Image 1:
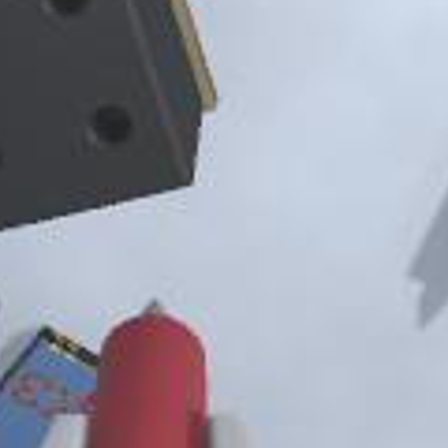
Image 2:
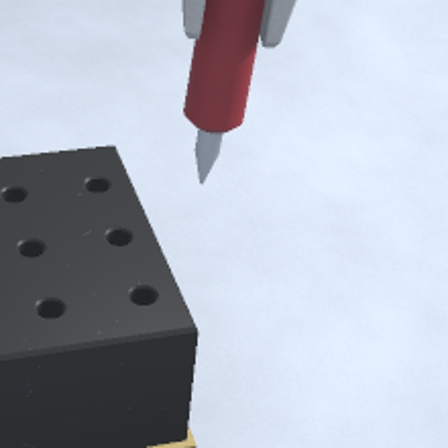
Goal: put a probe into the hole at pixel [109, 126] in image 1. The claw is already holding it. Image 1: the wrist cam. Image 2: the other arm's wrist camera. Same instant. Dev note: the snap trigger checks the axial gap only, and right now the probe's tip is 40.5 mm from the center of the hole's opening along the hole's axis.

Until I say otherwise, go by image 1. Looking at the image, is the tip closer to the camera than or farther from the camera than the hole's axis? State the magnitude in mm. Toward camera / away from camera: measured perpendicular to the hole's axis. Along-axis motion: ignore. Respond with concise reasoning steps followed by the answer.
Image 1: tip at [154, 301], hole at [109, 126]
Image 2: tip at [201, 183], hole at [142, 295]
Let g be the gap along the axis, d the offset away from image 1's camera, and s the offset to the right in image 1
s ≈ 12.2 mm
In image 1 it looks 20.9 mm out along the axis: 0.41 g + 0.91 d - 0.07 s = 20.9
In image 2 it looks 25.3 mm out along the axis: 0.75 g - 0.65 d - 0.12 s = 25.3
Solving: g = 40.6 mm, d = 5.6 mm
Answer: Farther, 5.6 mm

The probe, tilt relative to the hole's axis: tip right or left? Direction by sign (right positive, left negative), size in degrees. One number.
-3

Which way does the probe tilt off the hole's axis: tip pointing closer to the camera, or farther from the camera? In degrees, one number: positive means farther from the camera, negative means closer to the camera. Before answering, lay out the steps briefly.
If it were straight, the probe would be seen about 31° from end-on
It's seen about 26° from end-on
Its rear end leans 31 - 26 = 5° closer to the camera, so its tip points farther from the camera
Answer: 5

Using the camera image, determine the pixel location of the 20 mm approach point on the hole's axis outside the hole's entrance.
[93, 179]

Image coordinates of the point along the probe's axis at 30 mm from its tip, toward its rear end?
[150, 414]

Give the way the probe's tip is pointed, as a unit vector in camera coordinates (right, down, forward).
[-0.01, -0.24, 0.97]

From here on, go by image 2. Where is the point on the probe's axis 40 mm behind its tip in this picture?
[230, 18]

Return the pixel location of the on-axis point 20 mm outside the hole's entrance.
[148, 230]

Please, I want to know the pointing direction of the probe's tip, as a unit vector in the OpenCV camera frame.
[-0.12, 0.89, 0.45]

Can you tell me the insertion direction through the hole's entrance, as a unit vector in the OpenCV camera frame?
[-0.05, 0.85, 0.53]

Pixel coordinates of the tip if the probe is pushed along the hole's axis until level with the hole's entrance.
[187, 321]

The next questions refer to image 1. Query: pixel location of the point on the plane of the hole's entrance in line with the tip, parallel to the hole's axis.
[175, 174]
